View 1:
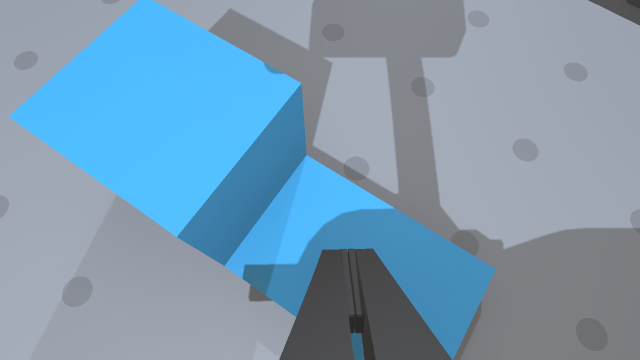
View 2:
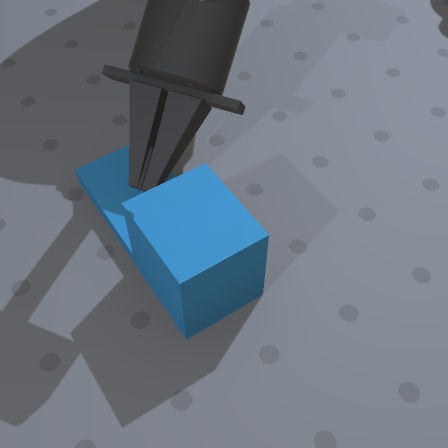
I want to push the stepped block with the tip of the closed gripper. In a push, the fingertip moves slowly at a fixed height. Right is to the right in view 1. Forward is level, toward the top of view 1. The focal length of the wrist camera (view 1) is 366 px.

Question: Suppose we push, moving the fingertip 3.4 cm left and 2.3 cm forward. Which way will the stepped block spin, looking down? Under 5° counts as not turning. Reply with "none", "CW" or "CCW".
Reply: none
